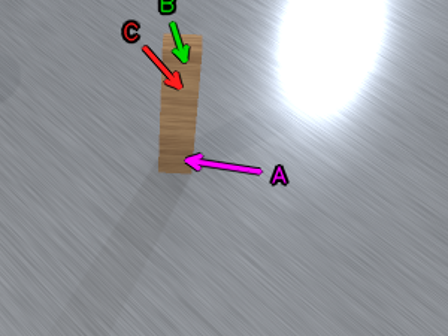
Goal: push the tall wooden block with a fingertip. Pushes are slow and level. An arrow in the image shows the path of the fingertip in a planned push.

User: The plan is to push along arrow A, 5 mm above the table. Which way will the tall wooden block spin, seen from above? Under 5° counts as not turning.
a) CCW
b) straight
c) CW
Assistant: b

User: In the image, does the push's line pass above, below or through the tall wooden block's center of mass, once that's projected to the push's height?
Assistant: Through it

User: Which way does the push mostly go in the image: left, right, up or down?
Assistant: left
